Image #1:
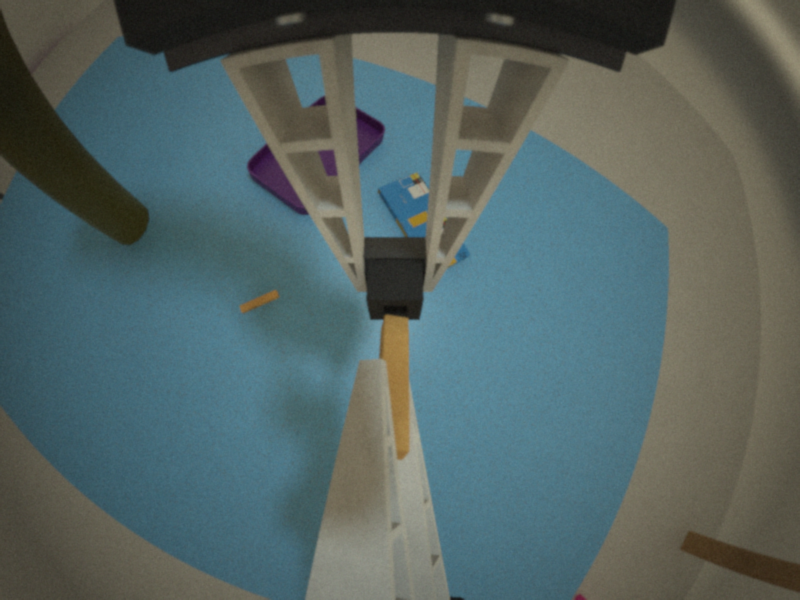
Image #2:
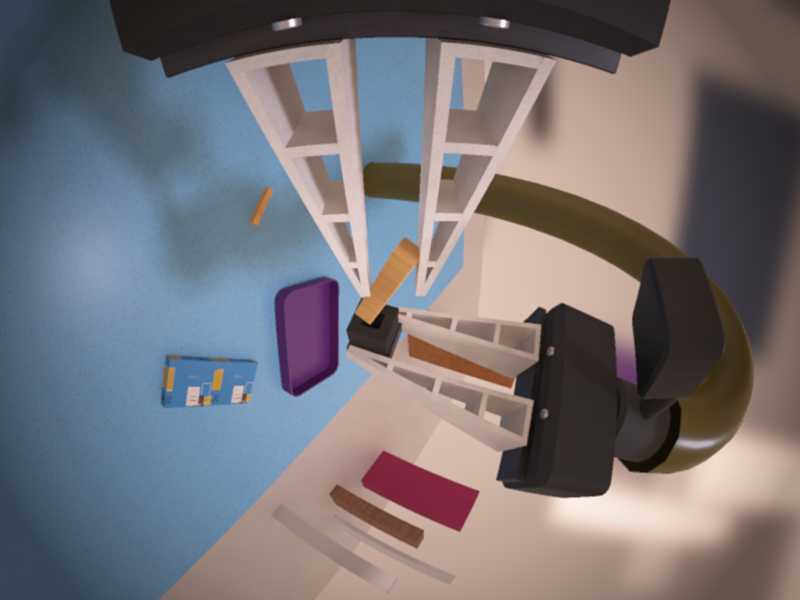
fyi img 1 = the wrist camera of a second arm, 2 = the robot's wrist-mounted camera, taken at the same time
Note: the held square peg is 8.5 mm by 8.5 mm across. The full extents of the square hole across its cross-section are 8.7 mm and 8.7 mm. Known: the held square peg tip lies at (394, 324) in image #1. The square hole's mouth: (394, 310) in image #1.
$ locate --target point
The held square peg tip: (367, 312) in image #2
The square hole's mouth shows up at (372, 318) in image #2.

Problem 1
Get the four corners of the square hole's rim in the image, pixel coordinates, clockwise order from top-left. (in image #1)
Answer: (381, 306), (407, 306), (407, 315), (382, 315)
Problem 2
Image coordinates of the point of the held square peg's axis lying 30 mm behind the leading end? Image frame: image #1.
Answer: (392, 401)
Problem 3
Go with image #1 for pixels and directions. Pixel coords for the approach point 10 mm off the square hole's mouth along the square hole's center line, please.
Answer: (394, 338)
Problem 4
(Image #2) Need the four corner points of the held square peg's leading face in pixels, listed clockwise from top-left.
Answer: (364, 299), (379, 311), (370, 324), (354, 312)
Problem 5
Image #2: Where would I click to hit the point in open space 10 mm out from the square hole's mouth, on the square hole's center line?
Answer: (371, 306)
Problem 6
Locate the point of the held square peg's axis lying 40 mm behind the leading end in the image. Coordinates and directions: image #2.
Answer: (401, 262)
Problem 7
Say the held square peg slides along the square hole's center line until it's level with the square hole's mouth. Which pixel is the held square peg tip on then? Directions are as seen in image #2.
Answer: (367, 317)
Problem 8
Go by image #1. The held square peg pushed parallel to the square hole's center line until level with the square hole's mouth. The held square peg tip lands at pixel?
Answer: (394, 313)
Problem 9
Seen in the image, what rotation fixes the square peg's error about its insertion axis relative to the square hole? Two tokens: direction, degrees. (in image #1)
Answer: anticlockwise 11
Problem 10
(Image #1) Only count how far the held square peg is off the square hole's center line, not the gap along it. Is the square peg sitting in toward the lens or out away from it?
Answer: out
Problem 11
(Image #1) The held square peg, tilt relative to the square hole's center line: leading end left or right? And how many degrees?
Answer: Right, 1°
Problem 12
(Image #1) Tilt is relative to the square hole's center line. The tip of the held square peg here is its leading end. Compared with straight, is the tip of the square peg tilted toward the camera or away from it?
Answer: The tip is tilted 22° away from the camera.
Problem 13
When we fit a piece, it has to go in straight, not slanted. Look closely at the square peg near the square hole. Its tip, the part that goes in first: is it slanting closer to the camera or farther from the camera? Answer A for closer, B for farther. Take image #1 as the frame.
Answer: B
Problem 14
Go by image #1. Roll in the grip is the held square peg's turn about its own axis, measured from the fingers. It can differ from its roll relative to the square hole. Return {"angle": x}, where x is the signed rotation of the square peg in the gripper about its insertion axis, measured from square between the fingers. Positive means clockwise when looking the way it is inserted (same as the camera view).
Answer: {"angle": 31}
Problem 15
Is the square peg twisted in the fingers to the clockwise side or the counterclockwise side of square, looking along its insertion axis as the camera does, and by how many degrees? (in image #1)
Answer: the clockwise side, 31 degrees
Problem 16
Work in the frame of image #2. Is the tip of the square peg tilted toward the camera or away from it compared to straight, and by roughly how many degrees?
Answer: Away from the camera, 9°
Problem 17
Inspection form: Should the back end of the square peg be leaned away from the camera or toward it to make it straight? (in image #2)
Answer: The back end should be leaned 9° away from the camera.
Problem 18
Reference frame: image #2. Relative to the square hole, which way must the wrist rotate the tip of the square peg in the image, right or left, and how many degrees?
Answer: Right, 20 degrees
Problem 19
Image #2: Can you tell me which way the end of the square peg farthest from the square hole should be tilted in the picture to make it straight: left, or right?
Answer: Left
